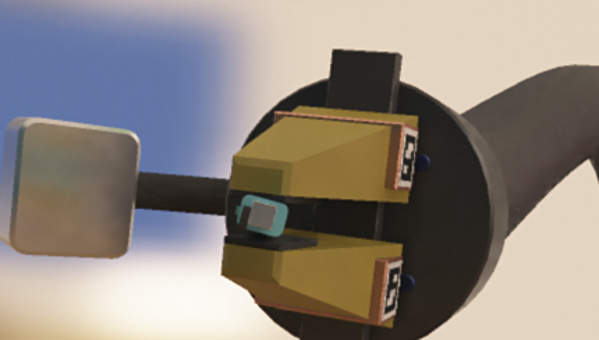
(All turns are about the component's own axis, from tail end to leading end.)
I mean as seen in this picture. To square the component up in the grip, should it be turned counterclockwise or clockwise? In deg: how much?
counterclockwise, 9 deg
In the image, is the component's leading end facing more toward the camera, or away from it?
toward
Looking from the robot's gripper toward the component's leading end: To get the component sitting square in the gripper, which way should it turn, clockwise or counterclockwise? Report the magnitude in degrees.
clockwise, 9 deg
